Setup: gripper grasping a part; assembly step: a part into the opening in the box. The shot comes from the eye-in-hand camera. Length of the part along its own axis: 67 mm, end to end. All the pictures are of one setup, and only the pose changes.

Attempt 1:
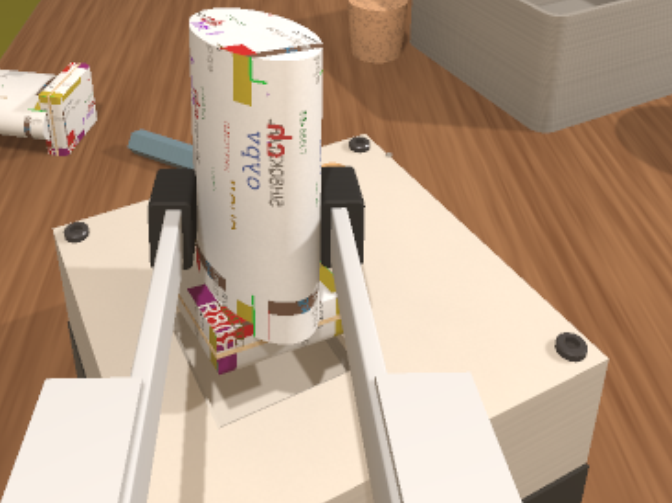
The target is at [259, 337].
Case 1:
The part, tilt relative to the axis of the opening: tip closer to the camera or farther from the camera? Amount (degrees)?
closer, 10°
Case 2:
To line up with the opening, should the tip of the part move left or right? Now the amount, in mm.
right, 1 mm

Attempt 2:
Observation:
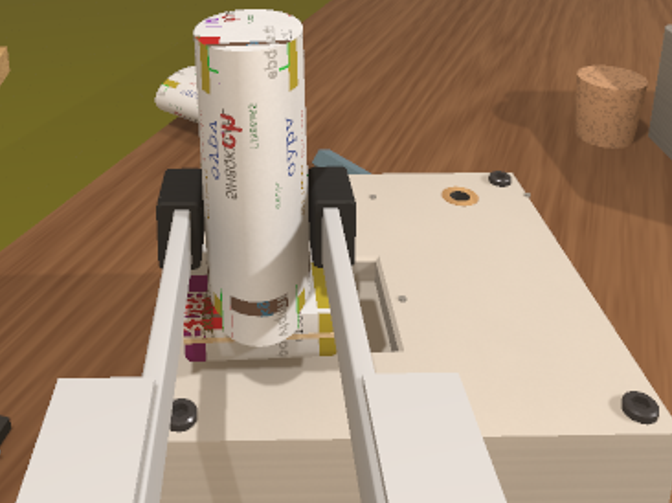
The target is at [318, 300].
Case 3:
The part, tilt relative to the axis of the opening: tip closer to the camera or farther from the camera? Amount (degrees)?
closer, 7°
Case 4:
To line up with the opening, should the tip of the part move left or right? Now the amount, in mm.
right, 13 mm

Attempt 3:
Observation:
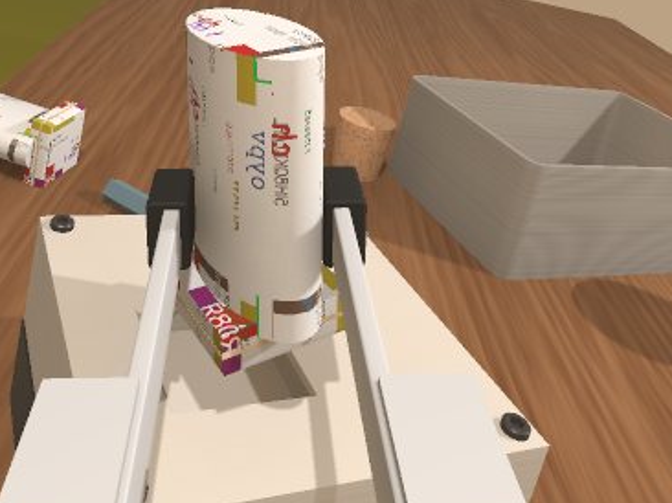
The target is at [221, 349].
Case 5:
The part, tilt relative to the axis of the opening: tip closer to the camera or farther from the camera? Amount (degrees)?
farther, 2°
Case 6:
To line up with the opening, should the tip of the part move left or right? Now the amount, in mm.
left, 6 mm
